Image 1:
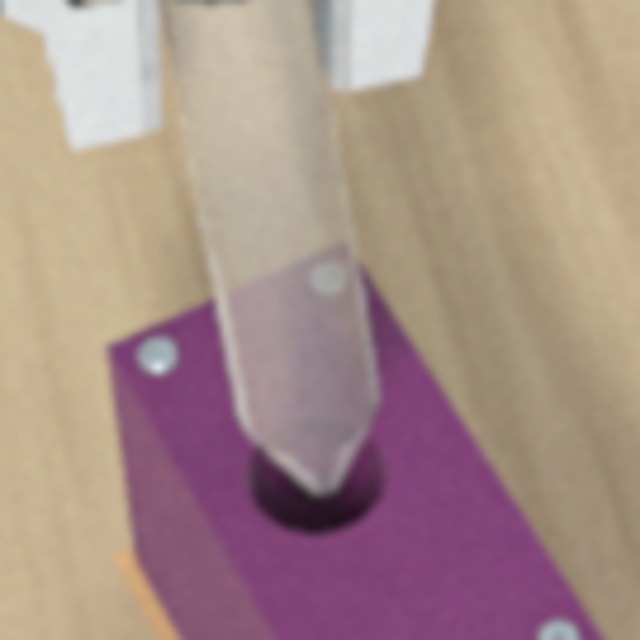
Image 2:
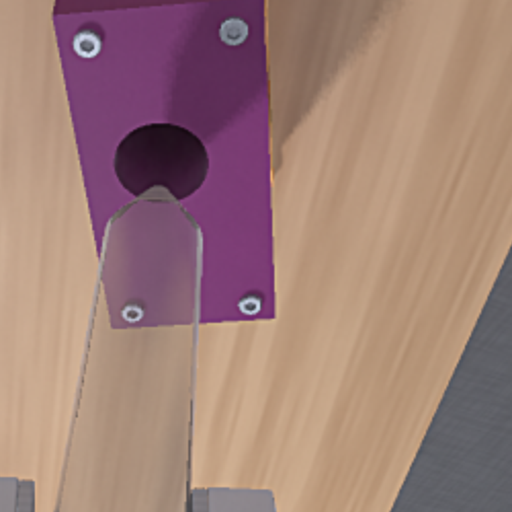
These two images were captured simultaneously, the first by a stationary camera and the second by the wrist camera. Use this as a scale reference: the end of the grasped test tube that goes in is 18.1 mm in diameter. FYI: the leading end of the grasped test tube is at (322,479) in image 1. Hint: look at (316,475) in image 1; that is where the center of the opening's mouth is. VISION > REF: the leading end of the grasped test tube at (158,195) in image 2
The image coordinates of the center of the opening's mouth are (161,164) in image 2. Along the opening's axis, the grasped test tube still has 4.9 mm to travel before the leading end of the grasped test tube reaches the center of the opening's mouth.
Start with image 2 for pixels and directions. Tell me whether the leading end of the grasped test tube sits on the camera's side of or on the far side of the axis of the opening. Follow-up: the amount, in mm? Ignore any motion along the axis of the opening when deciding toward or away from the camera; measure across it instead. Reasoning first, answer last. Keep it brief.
Image 2: tip at (158,195), opening at (161,164)
Image 1: tip at (322,479), opening at (316,475)
Let g be the gap along the axis, d the offset away from image 2's camera, and s the offset to the right in image 2
s ≈ -0.3 mm
In image 2 it looks 6.0 mm out along the axis: 0.56 g + 0.83 d = 6.0
In image 1 it looks -0.6 mm out along the axis: 0.56 g - 0.8 d + 0.22 s = -0.6
Solving: g = 4.8 mm, d = 4.0 mm
So: 4.0 mm to the far side
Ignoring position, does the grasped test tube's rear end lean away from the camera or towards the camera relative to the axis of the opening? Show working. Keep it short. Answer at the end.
If it were straight, the grasped test tube would be seen about 36° from end-on
It's seen about 31° from end-on
Its rear end leans 36 - 31 = 5° towards the camera, so its tip points away from the camera
So: towards
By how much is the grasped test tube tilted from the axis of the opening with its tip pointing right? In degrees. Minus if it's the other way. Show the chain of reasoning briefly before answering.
Tip at (158,195)
50 mm back along its center line: (139,361)
If it were straight, that would be at (151,382)
The difference has a component of 12.6 px left
At about 6.33 px/mm, that's 12.6 / 6.33 = 2.0 mm
Its rear end leans asin(2.0 / 50) = 2° that way, so its tip points right
So: +2
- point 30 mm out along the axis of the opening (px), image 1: (305,341)
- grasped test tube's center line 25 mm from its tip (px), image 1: (300,356)
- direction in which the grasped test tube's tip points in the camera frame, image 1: [0.13, 0.75, 0.65]
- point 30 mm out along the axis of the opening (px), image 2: (157,262)
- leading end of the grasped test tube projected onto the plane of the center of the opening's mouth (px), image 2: (159,181)
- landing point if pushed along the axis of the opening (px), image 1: (324,500)
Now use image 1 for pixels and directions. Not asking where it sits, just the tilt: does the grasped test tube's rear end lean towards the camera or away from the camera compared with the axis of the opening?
away
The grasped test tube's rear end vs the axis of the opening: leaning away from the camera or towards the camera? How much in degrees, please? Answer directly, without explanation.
4° away
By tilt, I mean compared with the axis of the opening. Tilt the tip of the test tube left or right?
Left
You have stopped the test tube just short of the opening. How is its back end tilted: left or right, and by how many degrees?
Left, 4°
